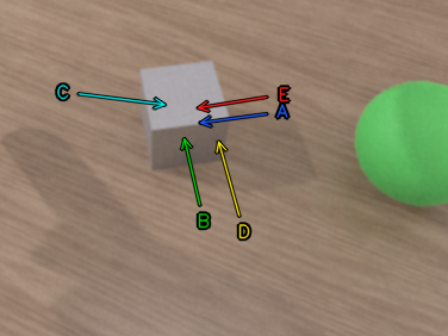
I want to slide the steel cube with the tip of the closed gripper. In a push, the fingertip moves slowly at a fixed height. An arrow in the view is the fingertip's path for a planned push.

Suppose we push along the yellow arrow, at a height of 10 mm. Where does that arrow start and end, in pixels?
From [239, 216] to [218, 142]

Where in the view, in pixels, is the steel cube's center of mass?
[181, 116]

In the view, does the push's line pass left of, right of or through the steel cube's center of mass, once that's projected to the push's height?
Right of it

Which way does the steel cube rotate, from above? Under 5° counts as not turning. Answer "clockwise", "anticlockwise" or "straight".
anticlockwise
